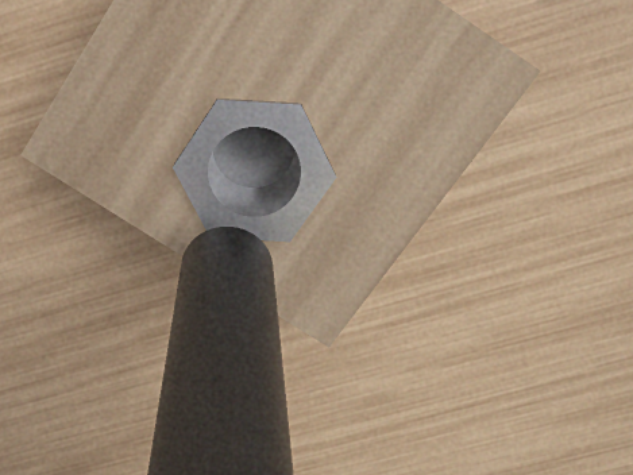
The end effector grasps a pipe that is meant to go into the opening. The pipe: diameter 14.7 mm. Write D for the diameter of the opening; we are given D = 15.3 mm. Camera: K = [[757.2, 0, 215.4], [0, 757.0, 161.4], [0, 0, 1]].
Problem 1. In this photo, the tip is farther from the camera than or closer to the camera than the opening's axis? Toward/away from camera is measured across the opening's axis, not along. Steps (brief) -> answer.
Tip at [227, 268], opening at [254, 172]
Gap along the axis ≈ 7.6 mm
Pushed straight in, it lands at [228, 252]
Its miss has a component of 80.2 px farther from the camera
Scale that way ≈ 5.73 px/mm
Offset = 80.2 / 5.73 = 14.0 mm
Answer: Farther
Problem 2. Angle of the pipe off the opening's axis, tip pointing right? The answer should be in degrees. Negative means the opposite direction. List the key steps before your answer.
Tip at [227, 268]
30 mm back along its center line: [223, 379]
If it were straight, that would be at [220, 362]
The difference has a component of 3.5 px right
At about 8.25 px/mm, that's 3.5 / 8.25 = 0.4 mm
Its tail end leans asin(0.4 / 30) = 1° that way, so its tip points left
Answer: -1
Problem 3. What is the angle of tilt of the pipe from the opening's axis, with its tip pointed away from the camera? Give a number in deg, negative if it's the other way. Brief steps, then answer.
If it were straight, the pipe would be seen about 22° from end-on
It's seen about 26° from end-on
Its tail end leans 26 - 22 = 4° farther from the camera, so its tip points closer to the camera
Answer: -4
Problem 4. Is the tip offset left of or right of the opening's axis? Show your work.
Tip at [227, 268], opening at [254, 172]
Gap along the axis ≈ 7.6 mm
Pushed straight in, it lands at [228, 252]
Its miss has a component of 24.0 px left
Scale that way ≈ 6.0 px/mm
Offset = 24.0 / 6.0 = 4.0 mm
Answer: Left
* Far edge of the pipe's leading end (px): [226, 309]
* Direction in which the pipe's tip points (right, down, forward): [0.03, -0.32, 0.95]
